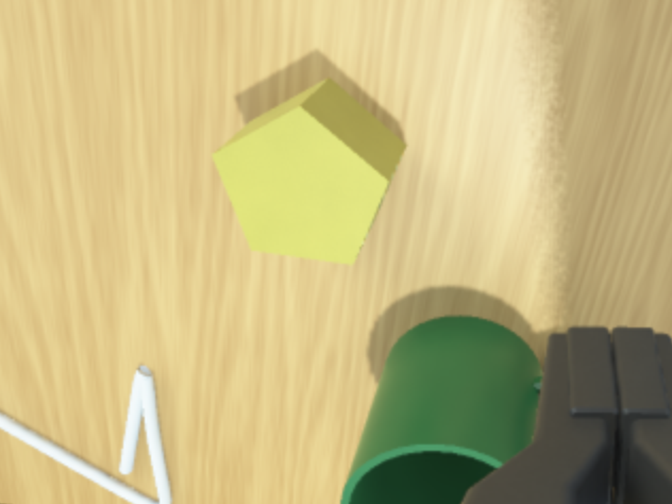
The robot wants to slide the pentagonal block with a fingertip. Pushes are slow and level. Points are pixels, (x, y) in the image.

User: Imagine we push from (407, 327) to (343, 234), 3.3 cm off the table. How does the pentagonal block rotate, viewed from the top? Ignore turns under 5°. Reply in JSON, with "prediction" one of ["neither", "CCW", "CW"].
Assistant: {"prediction": "neither"}
